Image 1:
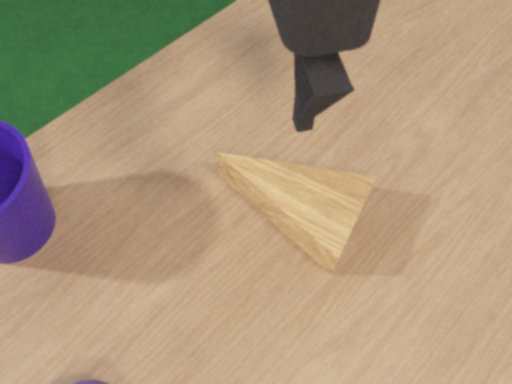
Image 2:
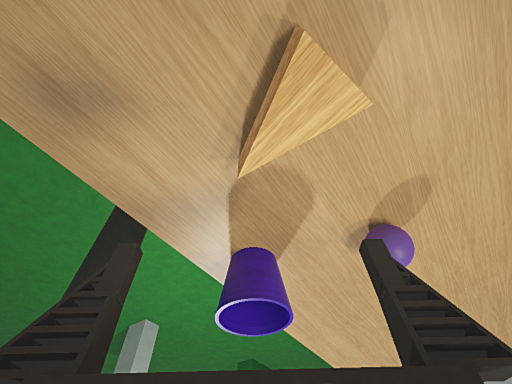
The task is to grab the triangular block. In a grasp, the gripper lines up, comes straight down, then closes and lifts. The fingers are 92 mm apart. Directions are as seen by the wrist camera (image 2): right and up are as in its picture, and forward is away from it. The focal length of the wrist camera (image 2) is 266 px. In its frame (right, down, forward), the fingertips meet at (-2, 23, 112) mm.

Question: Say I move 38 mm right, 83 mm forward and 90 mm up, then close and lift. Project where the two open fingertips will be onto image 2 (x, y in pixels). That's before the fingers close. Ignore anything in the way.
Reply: (242, 100) and (367, 99)

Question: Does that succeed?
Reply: Yes.

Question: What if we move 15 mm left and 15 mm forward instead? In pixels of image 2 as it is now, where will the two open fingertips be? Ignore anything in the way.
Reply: (123, 241) and (317, 238)

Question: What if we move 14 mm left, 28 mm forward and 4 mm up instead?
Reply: (138, 229) and (313, 227)

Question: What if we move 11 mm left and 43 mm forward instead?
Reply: (153, 232) and (312, 230)

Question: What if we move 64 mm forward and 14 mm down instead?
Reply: (183, 248) and (323, 246)
